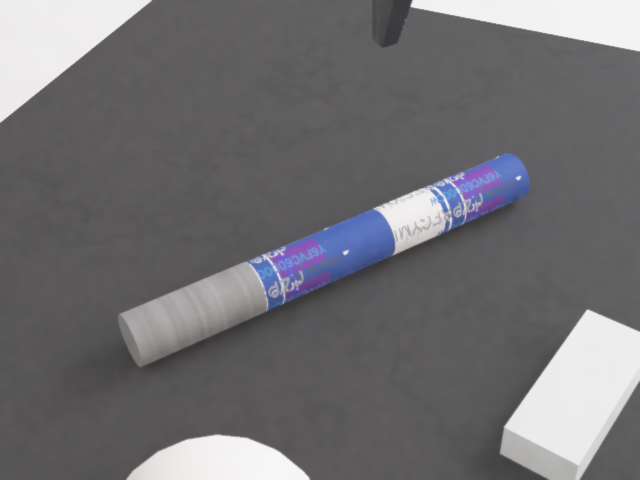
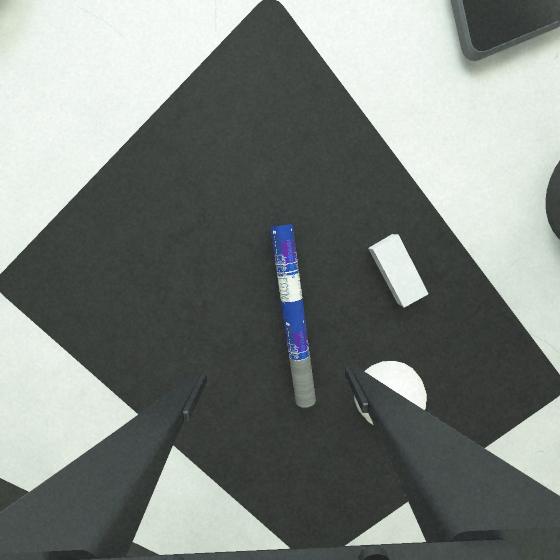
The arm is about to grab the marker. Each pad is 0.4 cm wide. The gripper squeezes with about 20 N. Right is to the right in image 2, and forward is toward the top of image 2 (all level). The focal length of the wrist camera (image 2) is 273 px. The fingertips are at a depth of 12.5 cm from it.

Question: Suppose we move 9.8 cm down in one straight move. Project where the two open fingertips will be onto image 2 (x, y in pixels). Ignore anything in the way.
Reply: (237, 311) and (314, 308)

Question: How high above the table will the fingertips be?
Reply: -0.7 cm

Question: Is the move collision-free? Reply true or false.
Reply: false
